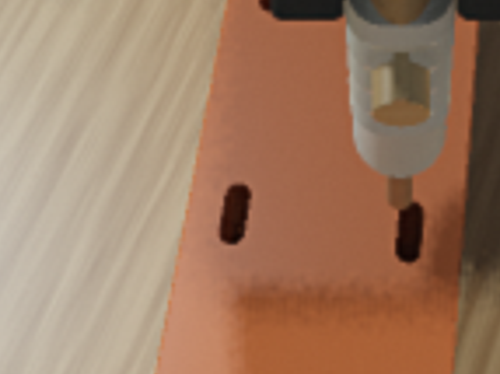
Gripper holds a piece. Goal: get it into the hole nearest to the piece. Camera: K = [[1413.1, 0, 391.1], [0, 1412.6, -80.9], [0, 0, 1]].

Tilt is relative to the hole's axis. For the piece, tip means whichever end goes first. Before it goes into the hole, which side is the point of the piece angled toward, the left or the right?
It's angled toward the right.
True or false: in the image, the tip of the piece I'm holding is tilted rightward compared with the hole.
True
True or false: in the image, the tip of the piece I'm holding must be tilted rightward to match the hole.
False
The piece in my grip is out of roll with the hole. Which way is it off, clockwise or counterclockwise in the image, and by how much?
Counterclockwise, by 5.6°.
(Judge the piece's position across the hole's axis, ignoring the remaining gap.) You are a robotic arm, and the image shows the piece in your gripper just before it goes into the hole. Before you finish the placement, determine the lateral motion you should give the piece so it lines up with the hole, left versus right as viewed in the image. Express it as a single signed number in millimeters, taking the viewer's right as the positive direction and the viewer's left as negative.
+2 mm
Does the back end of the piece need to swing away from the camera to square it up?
Yes
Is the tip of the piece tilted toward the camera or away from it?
away
